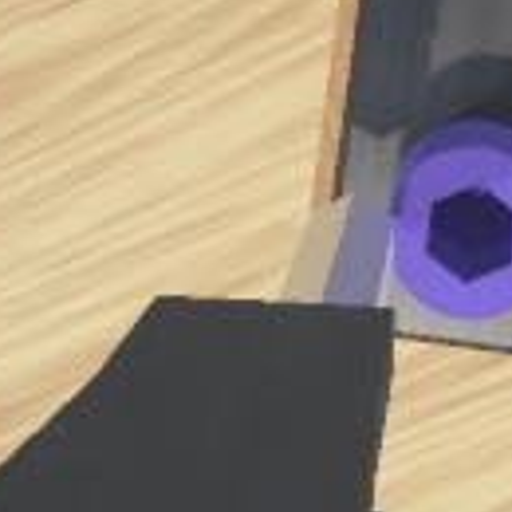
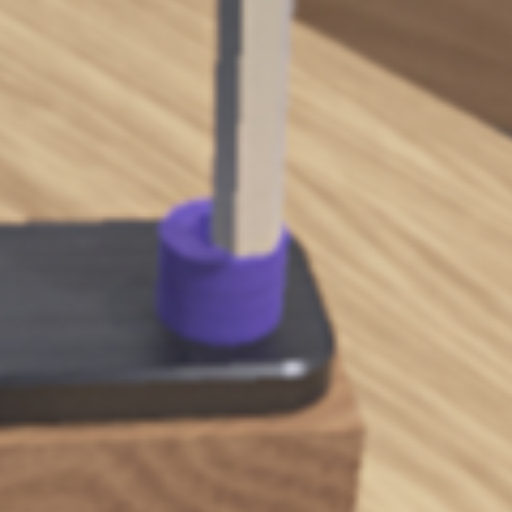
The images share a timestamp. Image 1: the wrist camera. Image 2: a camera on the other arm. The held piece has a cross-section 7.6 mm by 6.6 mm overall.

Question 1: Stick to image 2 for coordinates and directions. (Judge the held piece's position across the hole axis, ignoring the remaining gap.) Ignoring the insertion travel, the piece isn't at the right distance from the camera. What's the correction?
Move it farther from the camera.
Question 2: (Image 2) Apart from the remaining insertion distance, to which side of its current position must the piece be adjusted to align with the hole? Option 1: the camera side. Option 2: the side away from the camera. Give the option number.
2
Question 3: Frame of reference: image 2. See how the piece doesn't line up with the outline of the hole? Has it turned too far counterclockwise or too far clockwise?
counterclockwise
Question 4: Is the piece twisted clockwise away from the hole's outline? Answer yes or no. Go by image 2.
No
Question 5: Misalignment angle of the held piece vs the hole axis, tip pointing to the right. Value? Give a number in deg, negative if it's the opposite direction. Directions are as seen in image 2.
2.3
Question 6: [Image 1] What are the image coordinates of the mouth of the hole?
(472, 233)
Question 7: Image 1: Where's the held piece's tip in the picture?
(351, 238)
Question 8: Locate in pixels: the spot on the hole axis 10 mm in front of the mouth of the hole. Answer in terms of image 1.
(469, 268)
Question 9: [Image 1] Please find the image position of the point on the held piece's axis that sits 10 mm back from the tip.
(343, 269)
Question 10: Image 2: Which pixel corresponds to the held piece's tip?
(245, 241)
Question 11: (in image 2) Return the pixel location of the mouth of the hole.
(223, 230)
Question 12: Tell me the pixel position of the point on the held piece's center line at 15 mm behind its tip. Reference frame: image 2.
(250, 113)
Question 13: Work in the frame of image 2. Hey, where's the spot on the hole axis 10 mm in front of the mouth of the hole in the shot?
(229, 149)
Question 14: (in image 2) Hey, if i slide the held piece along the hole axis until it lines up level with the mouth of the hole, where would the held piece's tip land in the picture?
(242, 276)
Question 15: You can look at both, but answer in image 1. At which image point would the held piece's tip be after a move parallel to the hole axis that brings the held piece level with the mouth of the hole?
(355, 224)
